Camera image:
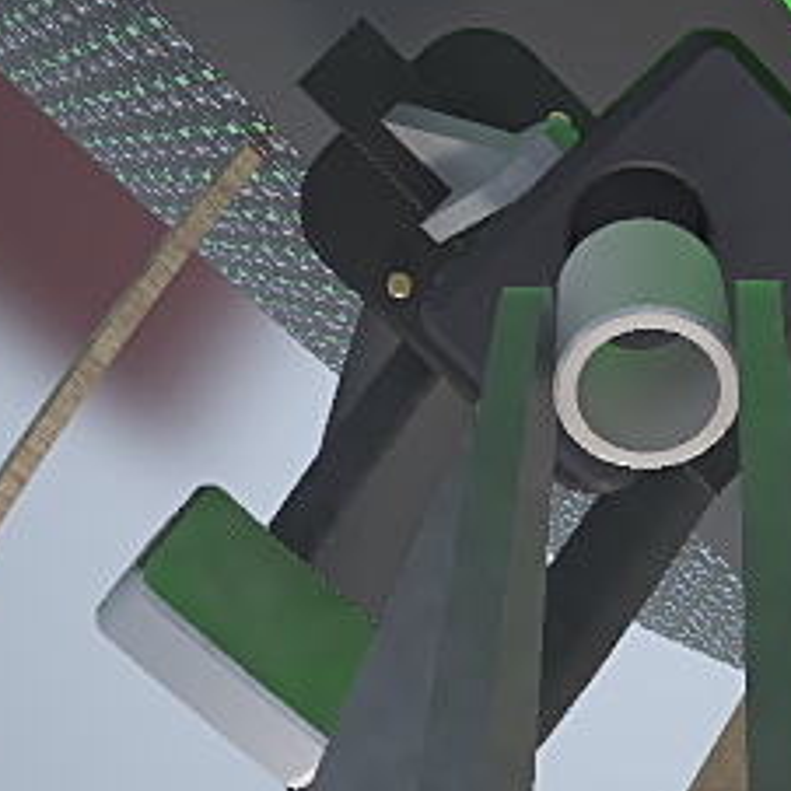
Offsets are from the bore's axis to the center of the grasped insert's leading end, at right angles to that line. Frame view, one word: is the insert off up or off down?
down
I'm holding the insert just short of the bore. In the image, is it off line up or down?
down
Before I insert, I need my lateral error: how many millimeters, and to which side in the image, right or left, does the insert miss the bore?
0.9 mm, left
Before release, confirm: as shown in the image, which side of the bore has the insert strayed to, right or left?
Left
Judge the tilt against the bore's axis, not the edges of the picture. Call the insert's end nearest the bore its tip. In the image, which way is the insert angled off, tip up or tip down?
Tip up
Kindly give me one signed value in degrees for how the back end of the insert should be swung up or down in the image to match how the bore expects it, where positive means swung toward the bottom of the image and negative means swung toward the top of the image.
-14°
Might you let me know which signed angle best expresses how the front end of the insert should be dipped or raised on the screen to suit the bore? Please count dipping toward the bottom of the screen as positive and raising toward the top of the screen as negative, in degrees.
+14°
